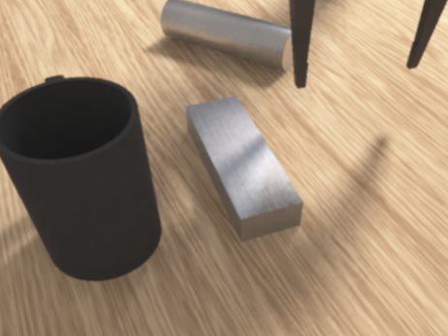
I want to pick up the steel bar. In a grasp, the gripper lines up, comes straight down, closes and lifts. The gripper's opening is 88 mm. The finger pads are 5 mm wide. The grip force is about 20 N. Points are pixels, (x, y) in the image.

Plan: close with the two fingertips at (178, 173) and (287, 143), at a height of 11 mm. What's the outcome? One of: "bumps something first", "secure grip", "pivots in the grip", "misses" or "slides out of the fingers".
secure grip
